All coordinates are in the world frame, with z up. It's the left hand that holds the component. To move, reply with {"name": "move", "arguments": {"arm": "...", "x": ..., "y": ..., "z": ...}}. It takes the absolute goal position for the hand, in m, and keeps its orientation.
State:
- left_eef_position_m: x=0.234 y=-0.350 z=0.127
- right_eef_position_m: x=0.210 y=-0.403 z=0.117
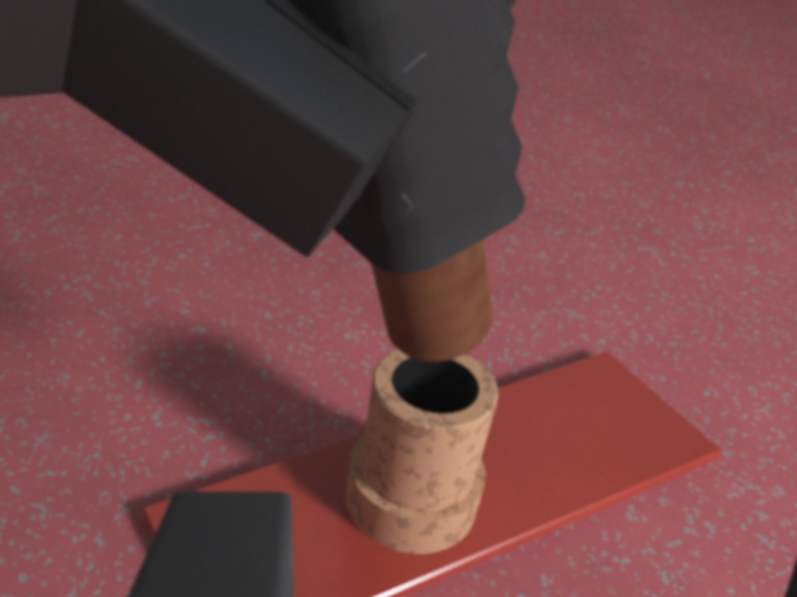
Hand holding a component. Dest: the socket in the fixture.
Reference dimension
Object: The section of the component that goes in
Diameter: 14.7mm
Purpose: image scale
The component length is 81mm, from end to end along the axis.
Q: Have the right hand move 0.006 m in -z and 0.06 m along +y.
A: {"name": "move", "arguments": {"arm": "right", "x": 0.210, "y": -0.343, "z": 0.111}}
